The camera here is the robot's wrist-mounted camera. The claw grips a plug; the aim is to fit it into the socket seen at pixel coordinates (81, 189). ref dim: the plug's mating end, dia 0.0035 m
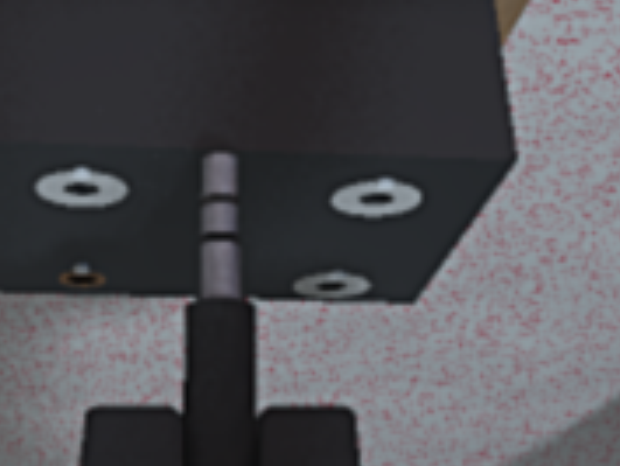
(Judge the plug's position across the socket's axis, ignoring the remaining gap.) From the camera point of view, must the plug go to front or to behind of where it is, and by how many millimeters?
To behind, 16.4 mm
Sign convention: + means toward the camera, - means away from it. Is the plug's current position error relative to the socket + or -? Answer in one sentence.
The error is +.
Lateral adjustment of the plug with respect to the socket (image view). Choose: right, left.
Left
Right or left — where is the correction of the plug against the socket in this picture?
Left
